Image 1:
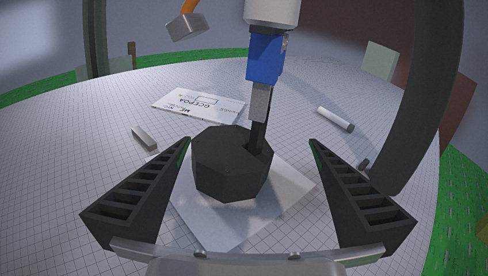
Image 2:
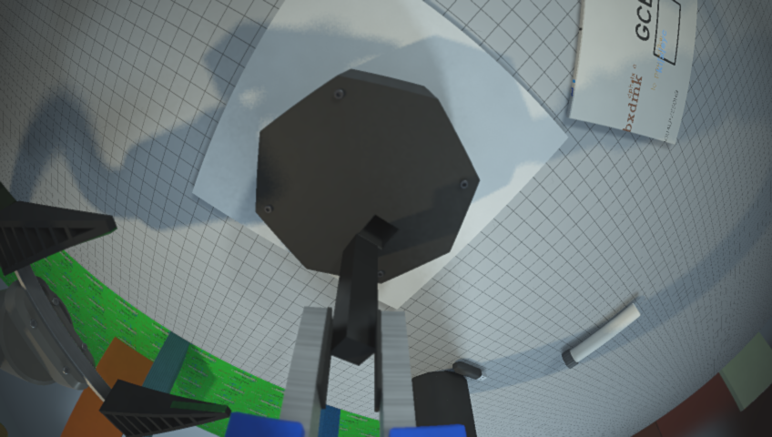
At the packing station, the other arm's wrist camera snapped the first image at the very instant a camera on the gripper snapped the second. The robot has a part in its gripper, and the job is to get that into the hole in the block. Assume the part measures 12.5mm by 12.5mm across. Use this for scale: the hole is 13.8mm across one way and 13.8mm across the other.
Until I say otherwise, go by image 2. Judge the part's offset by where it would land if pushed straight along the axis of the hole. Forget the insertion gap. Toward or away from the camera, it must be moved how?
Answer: Toward the camera
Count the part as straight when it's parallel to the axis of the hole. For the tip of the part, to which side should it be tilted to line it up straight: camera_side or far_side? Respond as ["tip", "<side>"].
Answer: ["tip", "camera_side"]
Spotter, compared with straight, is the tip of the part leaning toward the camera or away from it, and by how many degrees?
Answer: Away from the camera, 2°
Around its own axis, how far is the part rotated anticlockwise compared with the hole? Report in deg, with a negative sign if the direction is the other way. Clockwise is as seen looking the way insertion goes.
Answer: 1
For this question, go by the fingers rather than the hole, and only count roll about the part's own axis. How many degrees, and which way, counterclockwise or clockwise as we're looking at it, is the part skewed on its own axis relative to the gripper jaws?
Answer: 31 degrees clockwise
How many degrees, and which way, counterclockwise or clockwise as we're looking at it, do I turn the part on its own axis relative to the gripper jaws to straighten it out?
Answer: 31 degrees counterclockwise
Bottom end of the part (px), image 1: [254, 152]
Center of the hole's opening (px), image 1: [248, 146]
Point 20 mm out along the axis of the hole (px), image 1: [251, 133]
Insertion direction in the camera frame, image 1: [-0.13, 0.82, 0.56]
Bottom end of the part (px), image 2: [360, 248]
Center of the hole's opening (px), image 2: [378, 232]
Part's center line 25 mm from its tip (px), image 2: [357, 281]
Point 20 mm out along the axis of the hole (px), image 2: [377, 258]
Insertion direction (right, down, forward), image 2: [0.00, -0.51, 0.86]
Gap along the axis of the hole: 0.4 mm
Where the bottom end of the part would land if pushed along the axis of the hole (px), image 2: [360, 247]
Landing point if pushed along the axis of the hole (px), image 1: [254, 152]
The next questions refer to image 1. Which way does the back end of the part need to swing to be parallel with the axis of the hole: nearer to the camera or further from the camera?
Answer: Nearer
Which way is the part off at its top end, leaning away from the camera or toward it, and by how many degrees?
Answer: Away from the camera, 2°
